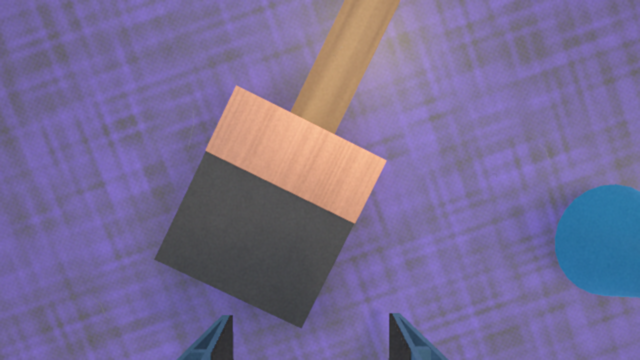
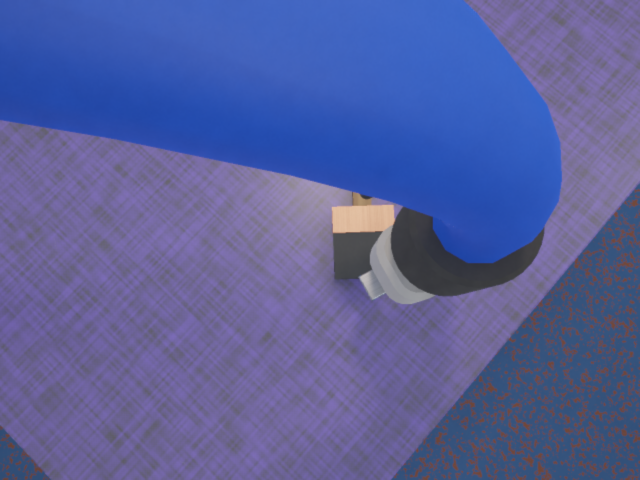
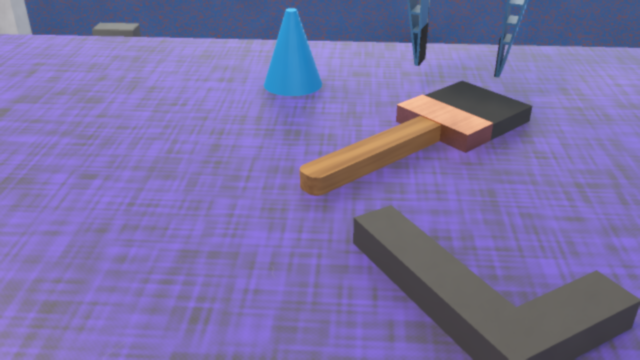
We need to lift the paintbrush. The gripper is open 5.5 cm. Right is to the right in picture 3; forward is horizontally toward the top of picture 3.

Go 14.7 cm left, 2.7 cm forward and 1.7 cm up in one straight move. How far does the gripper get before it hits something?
About 8.2 cm
